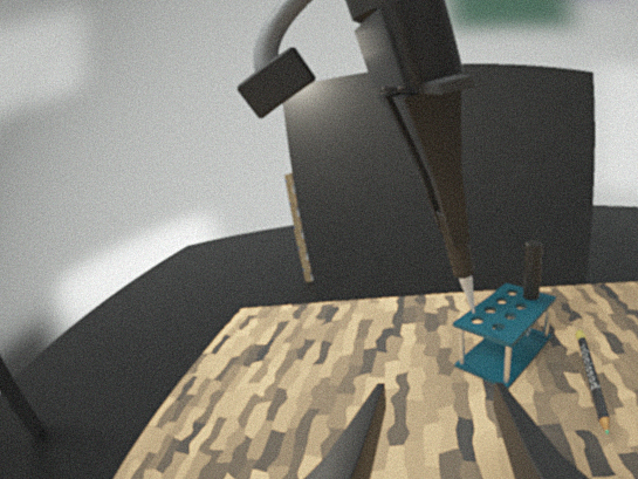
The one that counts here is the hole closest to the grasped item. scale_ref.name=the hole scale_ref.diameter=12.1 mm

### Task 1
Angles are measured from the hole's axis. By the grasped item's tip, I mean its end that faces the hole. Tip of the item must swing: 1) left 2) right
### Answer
1
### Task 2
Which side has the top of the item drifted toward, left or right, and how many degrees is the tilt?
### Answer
Left, 8°
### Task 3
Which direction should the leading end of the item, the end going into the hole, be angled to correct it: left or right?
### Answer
left
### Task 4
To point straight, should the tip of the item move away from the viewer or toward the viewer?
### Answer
toward
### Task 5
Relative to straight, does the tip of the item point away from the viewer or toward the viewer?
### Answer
away
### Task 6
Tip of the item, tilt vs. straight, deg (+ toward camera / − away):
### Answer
-17°
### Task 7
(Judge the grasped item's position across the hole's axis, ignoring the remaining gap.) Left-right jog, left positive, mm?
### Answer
-3 mm
